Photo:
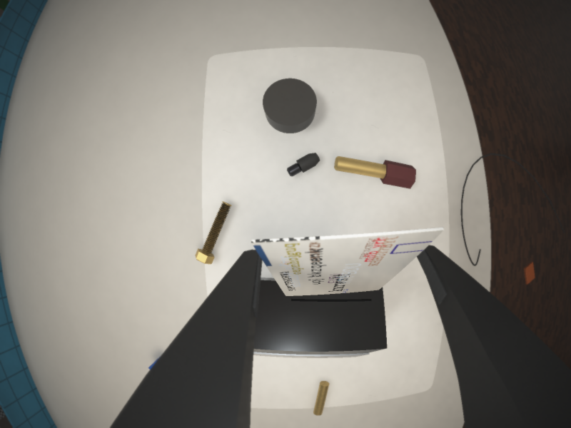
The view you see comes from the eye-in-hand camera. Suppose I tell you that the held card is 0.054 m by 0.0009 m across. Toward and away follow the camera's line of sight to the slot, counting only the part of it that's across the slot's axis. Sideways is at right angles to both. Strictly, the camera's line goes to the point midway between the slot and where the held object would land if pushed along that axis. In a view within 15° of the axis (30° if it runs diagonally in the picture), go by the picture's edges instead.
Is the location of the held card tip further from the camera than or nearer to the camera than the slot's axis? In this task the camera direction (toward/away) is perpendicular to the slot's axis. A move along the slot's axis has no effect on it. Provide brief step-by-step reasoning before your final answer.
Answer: Tip at [332, 293], slot at [332, 300]
Gap along the axis ≈ 25.3 mm
Pushed straight in, it lands at [327, 303]
Its miss has a component of 5.2 px nearer to the camera
Scale that way ≈ 1.44 px/mm
Offset = 5.2 / 1.44 = 3.6 mm
So: nearer
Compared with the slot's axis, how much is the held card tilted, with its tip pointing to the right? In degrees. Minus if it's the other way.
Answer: 1
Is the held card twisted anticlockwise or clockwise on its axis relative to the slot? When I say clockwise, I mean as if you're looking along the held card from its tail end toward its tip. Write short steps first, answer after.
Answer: Across its tip, its midline runs from [288, 295] to [376, 289]
Matched to the slot, that would run from [288, 293] to [376, 291]
So it's rolled about 3° anticlockwise
So: anticlockwise
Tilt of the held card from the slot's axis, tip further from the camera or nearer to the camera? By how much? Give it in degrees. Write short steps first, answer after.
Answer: If it were straight, the held card would be seen about 18° from end-on
It's seen about 11° from end-on
Its tail end leans 18 - 11 = 7° nearer to the camera, so its tip points further from the camera
So: further, 7°
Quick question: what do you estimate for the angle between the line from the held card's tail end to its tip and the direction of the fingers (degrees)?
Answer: 63°
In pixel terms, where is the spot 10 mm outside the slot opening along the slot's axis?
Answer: [334, 296]
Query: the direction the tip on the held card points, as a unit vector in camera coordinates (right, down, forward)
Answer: [0.11, 0.46, 0.88]
